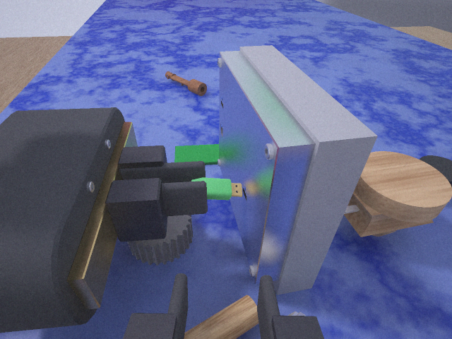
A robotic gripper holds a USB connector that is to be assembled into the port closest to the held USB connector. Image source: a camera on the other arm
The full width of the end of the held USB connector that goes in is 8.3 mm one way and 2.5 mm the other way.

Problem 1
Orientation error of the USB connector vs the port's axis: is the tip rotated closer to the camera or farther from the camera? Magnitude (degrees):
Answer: 5 deg farther
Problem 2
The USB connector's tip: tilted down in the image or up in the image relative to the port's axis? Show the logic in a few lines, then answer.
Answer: Tip at (241, 190)
10 mm back along its center line: (224, 189)
If it were straight, that would be at (224, 192)
The difference has a component of 2.9 px up in the image
At about 1.77 px/mm, that's 2.9 / 1.77 = 1.6 mm
Its back end leans asin(1.6 / 10) = 9° that way, so its tip points down in the image
=> down
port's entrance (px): (244, 194)
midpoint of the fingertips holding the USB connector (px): (206, 187)
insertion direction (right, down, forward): [0.98, -0.11, 0.16]
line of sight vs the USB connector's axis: 73 deg
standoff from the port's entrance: 1.5 mm
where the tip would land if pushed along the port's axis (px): (244, 189)
